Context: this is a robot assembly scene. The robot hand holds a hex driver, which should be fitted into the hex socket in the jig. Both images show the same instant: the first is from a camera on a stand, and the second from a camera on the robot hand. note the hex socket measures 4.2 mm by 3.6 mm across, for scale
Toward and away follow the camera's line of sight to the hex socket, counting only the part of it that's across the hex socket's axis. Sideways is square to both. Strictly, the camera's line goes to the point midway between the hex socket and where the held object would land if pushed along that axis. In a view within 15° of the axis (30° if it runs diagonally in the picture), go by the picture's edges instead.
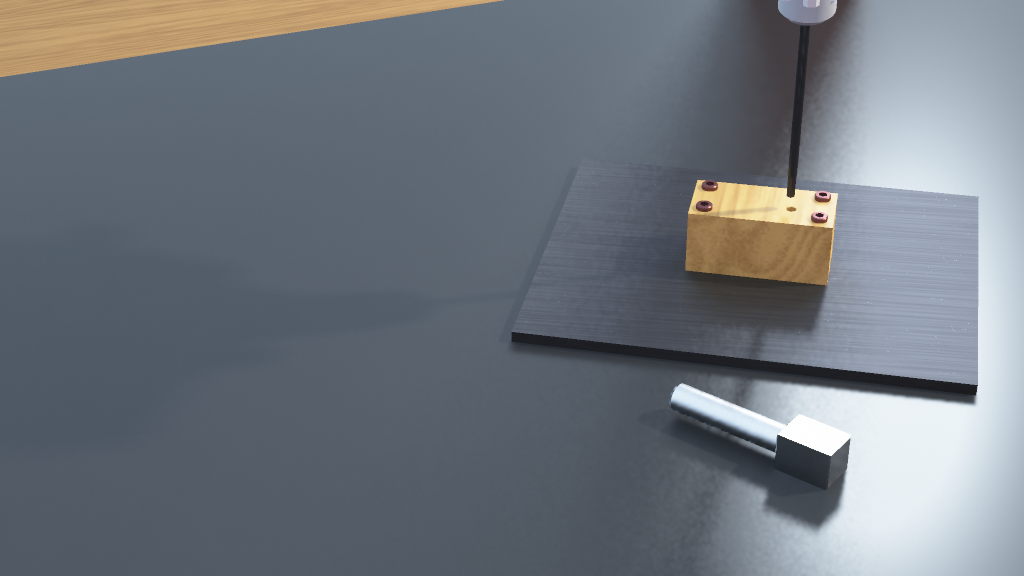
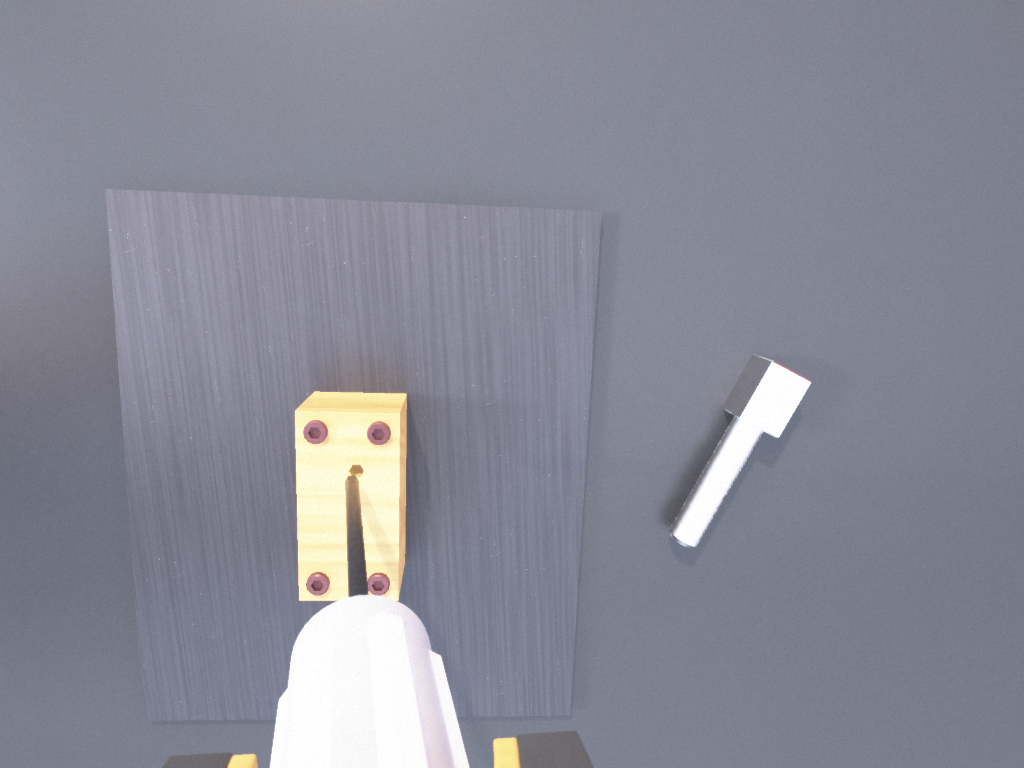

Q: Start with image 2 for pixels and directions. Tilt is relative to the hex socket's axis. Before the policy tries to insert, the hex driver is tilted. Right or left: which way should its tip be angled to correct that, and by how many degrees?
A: Right, 8 degrees
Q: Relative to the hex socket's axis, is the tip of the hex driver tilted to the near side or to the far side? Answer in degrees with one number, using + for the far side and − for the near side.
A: +4
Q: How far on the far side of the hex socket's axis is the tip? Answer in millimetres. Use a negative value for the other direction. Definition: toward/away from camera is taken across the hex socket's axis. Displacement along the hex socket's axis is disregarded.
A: +0.8
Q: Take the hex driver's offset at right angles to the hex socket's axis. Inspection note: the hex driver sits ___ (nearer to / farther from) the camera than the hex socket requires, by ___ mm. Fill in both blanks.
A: Farther from, 0.8 mm
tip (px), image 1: (790, 195)
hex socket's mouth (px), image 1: (791, 209)
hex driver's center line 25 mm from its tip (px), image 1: (795, 142)
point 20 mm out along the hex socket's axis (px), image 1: (795, 162)
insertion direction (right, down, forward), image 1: [0.00, 0.85, 0.52]
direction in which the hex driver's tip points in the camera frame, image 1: [0.03, 0.75, 0.66]
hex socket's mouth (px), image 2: (356, 471)
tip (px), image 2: (351, 480)
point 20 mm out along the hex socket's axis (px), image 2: (344, 497)
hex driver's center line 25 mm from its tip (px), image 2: (353, 514)
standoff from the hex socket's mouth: 5.6 mm
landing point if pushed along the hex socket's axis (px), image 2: (354, 473)
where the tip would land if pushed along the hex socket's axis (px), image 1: (789, 208)
